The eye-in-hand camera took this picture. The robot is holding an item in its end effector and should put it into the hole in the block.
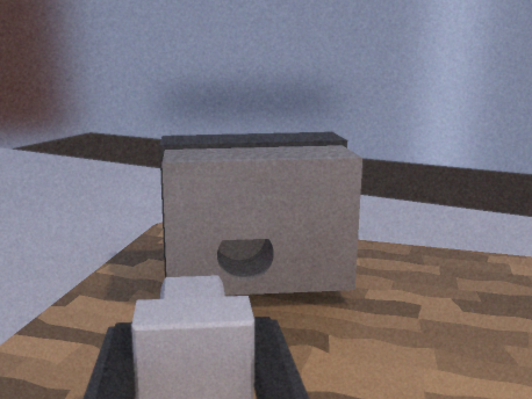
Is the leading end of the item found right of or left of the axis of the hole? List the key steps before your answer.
Leading end at (192, 291), hole at (245, 255)
Gap along the axis ≈ 26.3 mm
Pushed straight in, it lands at (191, 262)
Its miss has a component of 54.4 px left
Scale that way ≈ 2.33 px/mm
Offset = 54.4 / 2.33 = 23.3 mm
Answer: Left
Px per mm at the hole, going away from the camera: 2.2
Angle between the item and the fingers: 0°
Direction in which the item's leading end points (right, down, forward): [-0.06, -0.23, 0.97]
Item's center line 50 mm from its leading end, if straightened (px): (194, 375)
